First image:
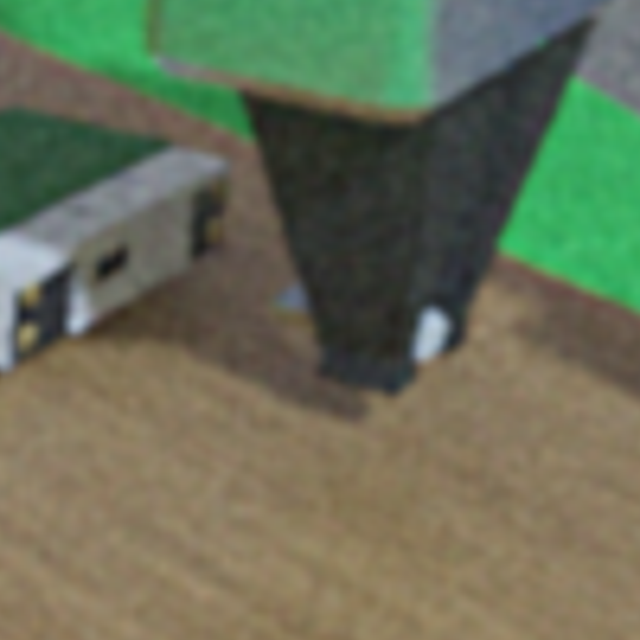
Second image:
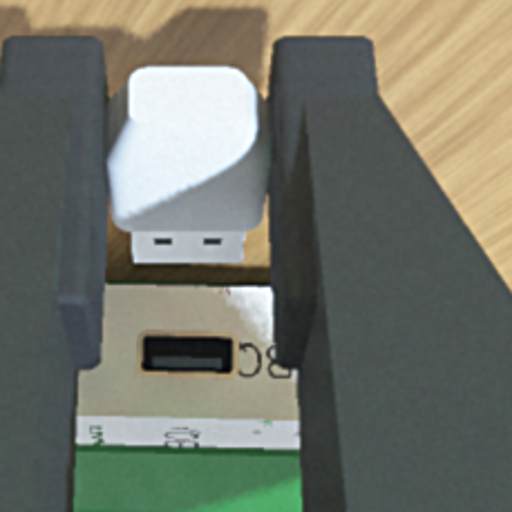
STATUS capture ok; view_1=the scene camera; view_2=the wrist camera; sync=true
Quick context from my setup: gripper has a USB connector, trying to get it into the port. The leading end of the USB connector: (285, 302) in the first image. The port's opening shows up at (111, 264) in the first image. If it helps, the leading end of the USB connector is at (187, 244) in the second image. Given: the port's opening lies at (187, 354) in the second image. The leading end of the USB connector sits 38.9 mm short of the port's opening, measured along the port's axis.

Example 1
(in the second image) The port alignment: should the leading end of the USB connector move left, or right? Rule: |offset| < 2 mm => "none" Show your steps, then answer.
Tip at (187, 244), port at (187, 354)
Gap along the axis ≈ 38.9 mm
Pushed straight in, it lands at (187, 362)
Its miss has a component of 0.3 px right
Scale that way ≈ 7.16 px/mm
Offset = 0.3 / 7.16 = 0.0 mm
Answer: none

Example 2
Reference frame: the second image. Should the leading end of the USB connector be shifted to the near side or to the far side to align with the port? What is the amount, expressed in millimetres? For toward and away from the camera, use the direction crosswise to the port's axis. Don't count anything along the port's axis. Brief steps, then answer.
The second image: tip at (187, 244), port at (187, 354)
The first image: tip at (285, 302), port at (111, 264)
Let g be the gap along the axis, d the offset away from the second image's camera, and s the offset to the right in the second image
s ≈ 0.0 mm
In the second image it looks 11.8 mm out along the axis: 0.33 g + 0.94 d = 11.8
In the first image it looks 34.7 mm out along the axis: 0.9 g + 0.18 d - 0.4 s = 34.7
Solving: g = 38.8 mm, d = -1.1 mm
Answer: 1.1 mm to the far side

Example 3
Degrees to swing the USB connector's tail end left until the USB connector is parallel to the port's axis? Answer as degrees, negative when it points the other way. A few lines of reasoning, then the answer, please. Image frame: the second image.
Tip at (187, 244)
30 mm back along its center line: (187, 102)
If it were straight, that would be at (187, 102)
The difference has a component of 0.0 px right
At about 11.21 px/mm, that's 0.0 / 11.21 = 0.0 mm
Its tail end leans asin(0.0 / 30) = 0° that way
Answer: 0
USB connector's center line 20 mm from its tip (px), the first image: (378, 325)
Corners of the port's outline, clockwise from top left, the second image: (142, 334), (233, 337), (233, 373), (140, 371)
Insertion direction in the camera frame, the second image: [0.00, 0.57, 0.82]
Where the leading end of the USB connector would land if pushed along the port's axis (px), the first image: (111, 258)
